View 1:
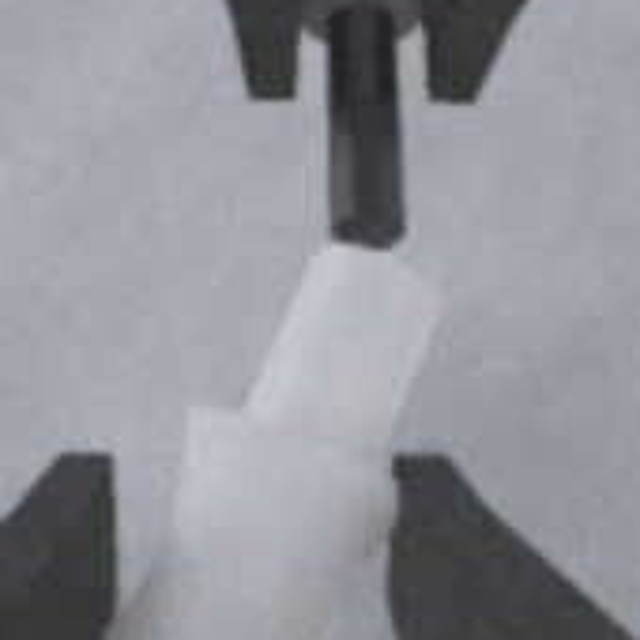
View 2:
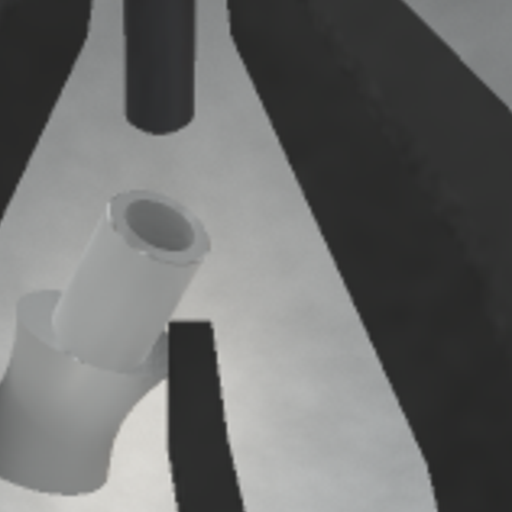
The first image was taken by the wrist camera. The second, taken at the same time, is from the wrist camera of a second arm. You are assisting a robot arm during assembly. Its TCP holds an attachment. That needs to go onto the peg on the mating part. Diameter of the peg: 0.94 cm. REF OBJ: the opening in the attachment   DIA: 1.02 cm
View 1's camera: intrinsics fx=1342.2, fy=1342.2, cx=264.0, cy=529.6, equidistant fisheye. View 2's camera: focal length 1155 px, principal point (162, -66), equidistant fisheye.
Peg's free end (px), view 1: (368, 241)
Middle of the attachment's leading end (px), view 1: (378, 281)
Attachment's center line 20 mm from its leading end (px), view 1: (309, 440)
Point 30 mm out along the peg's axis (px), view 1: (374, 481)
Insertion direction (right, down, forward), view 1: [0.00, -0.97, 0.23]
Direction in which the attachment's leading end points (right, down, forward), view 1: [0.39, -0.90, 0.20]
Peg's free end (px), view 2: (159, 121)
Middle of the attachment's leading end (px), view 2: (160, 225)
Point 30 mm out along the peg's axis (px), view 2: (160, 287)
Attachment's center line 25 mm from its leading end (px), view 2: (93, 347)
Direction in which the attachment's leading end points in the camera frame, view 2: [0.39, -0.85, -0.36]
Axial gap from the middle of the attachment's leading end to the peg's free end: 9.9 mm
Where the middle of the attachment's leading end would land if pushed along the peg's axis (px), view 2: (160, 164)
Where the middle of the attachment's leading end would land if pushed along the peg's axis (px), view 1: (375, 201)
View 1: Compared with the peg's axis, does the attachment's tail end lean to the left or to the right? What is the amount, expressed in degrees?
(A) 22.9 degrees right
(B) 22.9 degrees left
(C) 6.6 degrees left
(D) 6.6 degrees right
B
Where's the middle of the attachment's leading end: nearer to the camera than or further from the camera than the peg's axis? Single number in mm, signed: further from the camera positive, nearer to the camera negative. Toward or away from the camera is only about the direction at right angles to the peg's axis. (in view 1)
-10.6
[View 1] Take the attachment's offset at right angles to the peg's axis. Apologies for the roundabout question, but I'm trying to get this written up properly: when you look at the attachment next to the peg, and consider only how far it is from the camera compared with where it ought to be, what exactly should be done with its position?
Move it farther from the camera
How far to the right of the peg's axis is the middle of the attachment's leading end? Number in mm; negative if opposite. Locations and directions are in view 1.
1.0
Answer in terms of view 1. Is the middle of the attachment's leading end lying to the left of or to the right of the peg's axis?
Right
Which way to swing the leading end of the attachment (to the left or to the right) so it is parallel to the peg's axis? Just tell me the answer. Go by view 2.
Left
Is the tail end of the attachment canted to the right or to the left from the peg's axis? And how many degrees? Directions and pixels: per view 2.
22.9 degrees left
